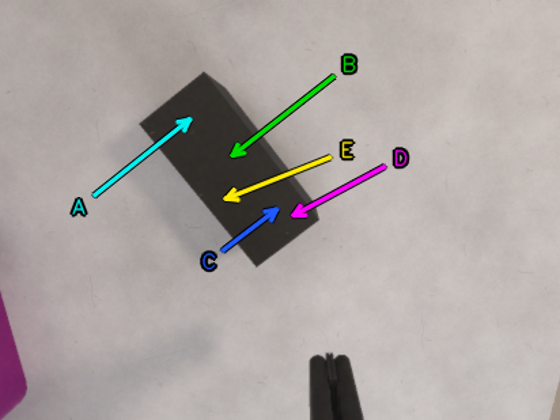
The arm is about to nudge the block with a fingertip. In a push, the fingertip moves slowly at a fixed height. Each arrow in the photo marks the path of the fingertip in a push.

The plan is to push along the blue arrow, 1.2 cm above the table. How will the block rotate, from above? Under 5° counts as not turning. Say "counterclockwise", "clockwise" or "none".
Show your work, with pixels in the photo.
The push goes from [223, 250] to [276, 209].
In the photo, it goes mostly right.
The center of mass is at [239, 169]. Projected to the push's height, it's at [243, 167].
The push's line passes below the center of mass.
Pushing right, below the center of mass, turns it counterclockwise.
Answer: counterclockwise
